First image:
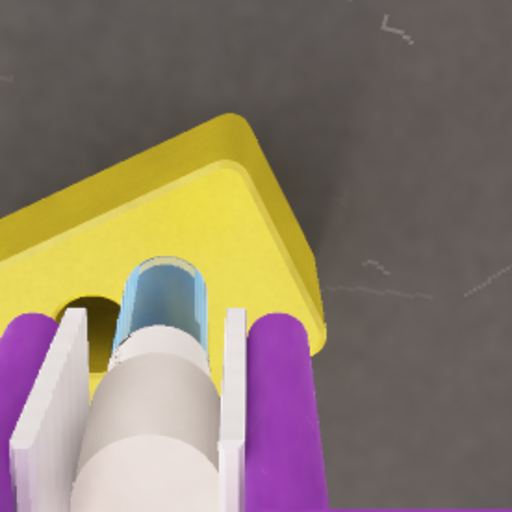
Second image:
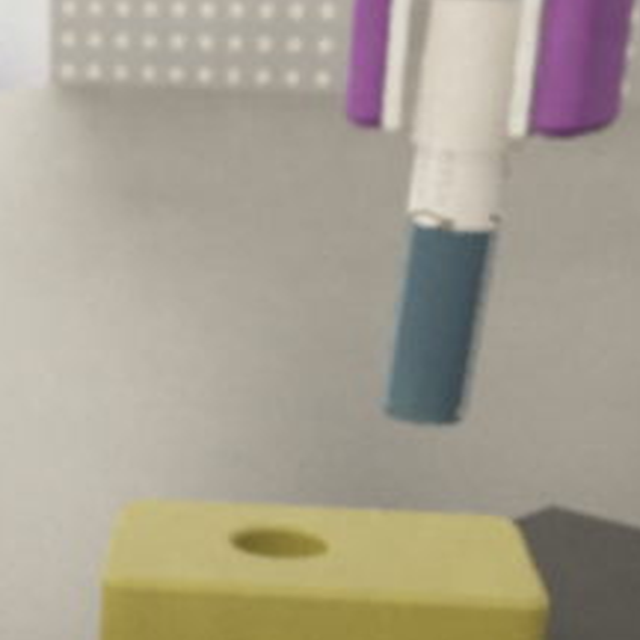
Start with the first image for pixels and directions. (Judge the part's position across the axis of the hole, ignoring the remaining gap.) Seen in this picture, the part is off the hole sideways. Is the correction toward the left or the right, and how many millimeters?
Toward the left, 7 mm
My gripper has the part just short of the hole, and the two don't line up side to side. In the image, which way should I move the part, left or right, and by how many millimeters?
Left, 7 mm
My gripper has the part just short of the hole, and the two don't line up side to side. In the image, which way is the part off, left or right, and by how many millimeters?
Right, 7 mm
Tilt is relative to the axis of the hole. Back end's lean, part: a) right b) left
a
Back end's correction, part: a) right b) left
b
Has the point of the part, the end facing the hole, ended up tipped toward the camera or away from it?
Away from it
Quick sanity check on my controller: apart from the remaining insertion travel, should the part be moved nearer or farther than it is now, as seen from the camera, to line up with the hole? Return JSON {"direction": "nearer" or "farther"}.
{"direction": "farther"}
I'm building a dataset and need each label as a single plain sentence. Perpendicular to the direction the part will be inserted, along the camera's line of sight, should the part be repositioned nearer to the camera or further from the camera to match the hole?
It should be repositioned further from the camera.
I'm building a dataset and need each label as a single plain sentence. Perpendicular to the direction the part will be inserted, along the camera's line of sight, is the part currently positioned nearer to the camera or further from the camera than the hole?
It is positioned nearer to the camera.
